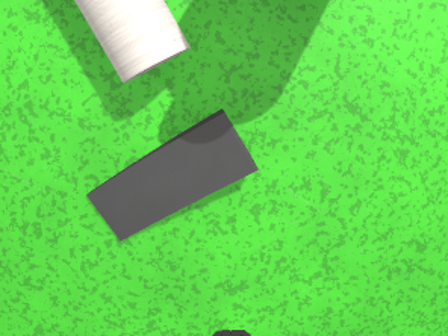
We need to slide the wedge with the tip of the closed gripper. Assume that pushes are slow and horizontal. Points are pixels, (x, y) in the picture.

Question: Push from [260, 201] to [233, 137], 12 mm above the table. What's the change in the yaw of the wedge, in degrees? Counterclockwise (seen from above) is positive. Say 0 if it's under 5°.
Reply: 27
